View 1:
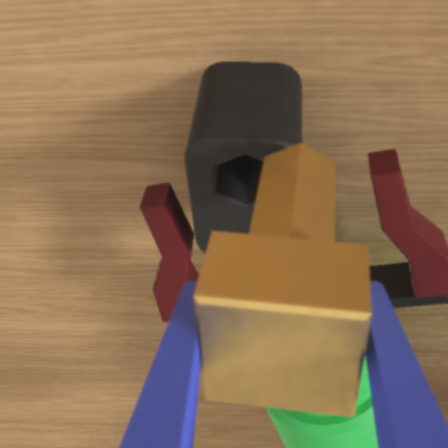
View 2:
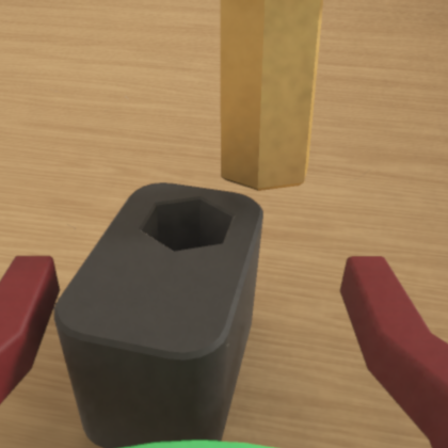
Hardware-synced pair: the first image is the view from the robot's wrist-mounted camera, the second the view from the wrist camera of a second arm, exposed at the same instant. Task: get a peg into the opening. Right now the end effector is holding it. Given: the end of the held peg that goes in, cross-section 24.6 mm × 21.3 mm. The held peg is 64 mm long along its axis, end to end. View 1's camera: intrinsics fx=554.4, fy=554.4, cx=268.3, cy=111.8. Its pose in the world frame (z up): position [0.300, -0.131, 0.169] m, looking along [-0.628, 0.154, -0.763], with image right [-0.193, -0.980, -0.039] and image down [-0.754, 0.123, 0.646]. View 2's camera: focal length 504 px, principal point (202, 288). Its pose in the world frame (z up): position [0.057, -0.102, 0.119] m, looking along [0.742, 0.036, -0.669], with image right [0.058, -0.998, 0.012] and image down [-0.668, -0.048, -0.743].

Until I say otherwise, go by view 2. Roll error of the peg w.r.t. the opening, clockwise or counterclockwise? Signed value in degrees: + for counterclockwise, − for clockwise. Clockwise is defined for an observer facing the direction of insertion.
0

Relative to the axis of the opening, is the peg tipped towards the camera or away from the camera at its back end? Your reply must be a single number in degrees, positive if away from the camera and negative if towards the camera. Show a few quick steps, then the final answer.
If it were straight, the peg would be seen about 61° from end-on
It's seen about 70° from end-on
Its back end leans 70 - 61 = 9° away from the camera, so its leading end points towards the camera
Answer: 9

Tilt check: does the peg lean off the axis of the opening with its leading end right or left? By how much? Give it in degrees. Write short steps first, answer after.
Leading end at (265, 175)
30 mm back along its center line: (270, 52)
If it were straight, that would be at (277, 57)
The difference has a component of 5.9 px left
At about 4.37 px/mm, that's 5.9 / 4.37 = 1.4 mm
Its back end leans asin(1.4 / 30) = 3° that way, so its leading end points right
Answer: right, 3°

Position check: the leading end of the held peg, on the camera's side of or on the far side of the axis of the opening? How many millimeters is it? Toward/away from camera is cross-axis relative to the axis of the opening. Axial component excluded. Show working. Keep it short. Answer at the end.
View 2: leading end at (265, 175), opening at (188, 221)
View 1: leading end at (299, 173), opening at (246, 181)
Let g be the gap along the axis, d the offset away from view 2's camera, and s the offset to the right in view 2
s ≈ 19.7 mm
In view 2 it looks 12.0 mm out along the axis: 0.82 g + 0.56 d - 0.05 s = 12.0
In view 1 it looks -4.0 mm out along the axis: 0.74 g - 0.65 d - 0.19 s = -4.0
Solving: g = 8.8 mm, d = 10.4 mm
Answer: far side, 10.4 mm

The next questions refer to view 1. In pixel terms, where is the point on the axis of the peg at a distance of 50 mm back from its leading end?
(285, 307)

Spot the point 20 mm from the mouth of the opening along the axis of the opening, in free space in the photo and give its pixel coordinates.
(241, 230)

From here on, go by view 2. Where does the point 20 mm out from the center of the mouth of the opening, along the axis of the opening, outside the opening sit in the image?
(187, 151)

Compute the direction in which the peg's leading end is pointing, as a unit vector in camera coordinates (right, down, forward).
[0.02, 0.84, 0.54]

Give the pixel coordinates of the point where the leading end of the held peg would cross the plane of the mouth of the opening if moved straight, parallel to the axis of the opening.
(262, 203)

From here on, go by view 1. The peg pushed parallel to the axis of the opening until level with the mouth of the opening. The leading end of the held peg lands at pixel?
(299, 153)

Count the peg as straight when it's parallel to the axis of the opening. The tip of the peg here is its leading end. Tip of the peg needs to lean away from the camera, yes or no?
No

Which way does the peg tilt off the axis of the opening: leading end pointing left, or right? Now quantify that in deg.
right, 5°

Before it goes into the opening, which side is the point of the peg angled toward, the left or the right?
It's angled toward the right.
